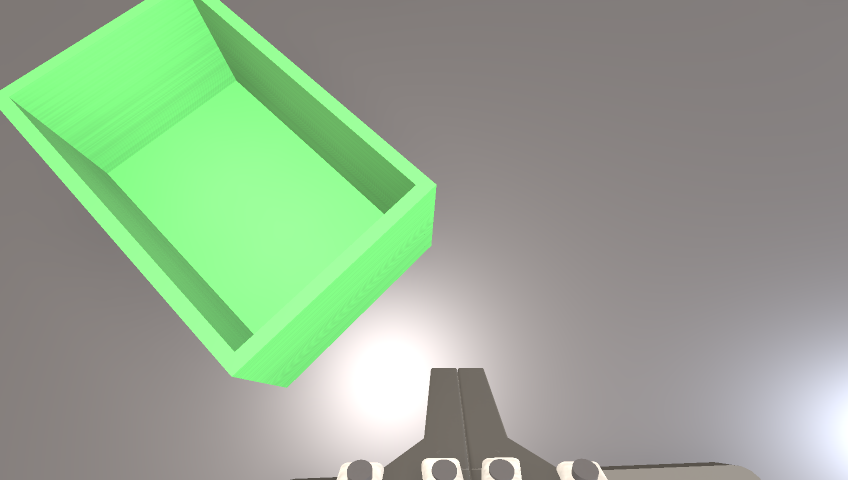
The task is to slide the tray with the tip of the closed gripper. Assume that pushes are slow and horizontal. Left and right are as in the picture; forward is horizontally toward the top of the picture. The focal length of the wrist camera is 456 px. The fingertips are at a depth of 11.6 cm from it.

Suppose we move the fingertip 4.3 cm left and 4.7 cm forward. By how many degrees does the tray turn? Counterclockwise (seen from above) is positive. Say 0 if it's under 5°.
0

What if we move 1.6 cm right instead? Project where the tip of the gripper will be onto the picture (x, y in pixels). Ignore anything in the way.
[517, 394]

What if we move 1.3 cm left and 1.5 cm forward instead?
[406, 336]

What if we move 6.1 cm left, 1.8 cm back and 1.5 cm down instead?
[225, 468]

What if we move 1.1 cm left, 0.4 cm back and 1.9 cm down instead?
[412, 410]
